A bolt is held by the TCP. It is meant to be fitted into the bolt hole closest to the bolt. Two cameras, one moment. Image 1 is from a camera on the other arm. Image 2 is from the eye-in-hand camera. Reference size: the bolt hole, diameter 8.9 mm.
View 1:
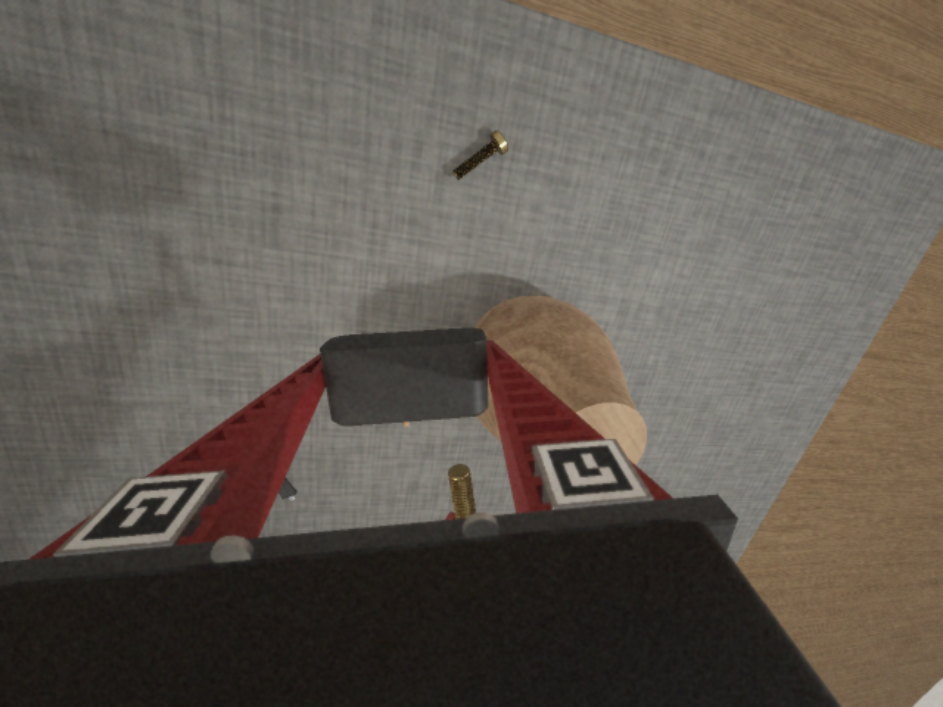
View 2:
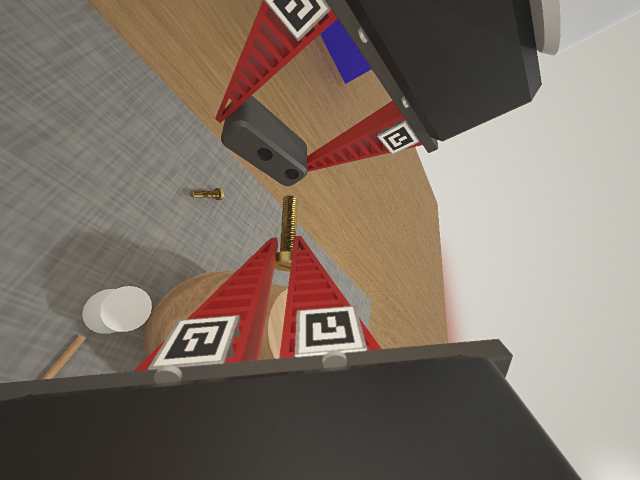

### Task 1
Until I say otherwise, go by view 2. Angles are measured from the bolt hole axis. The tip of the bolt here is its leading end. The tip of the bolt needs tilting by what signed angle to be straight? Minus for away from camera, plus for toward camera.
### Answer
-8°

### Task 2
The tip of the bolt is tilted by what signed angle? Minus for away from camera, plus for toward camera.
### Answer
+8°

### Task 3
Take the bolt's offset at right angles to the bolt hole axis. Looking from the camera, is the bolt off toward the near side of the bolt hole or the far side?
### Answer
Near side

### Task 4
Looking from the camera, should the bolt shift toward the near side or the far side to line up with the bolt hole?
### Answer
Far side

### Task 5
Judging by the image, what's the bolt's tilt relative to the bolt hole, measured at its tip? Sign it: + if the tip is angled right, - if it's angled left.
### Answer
2°
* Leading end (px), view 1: [458, 470]
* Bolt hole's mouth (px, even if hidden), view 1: [462, 409]
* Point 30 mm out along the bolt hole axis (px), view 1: [467, 485]
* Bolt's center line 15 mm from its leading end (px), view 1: [463, 503]
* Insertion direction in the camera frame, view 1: [-0.04, -0.96, -0.29]
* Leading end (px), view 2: [290, 198]
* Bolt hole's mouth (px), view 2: [291, 174]
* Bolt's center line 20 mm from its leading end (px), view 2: [288, 231]
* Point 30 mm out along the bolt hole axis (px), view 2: [290, 214]
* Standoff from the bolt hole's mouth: 22 mm
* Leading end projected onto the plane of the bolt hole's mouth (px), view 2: [290, 169]
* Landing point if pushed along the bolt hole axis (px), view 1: [454, 412]

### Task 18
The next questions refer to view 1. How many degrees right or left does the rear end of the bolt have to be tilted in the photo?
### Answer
4° left.

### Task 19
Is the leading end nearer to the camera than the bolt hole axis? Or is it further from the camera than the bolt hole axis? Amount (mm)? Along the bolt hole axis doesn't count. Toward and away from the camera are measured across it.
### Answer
2 mm nearer
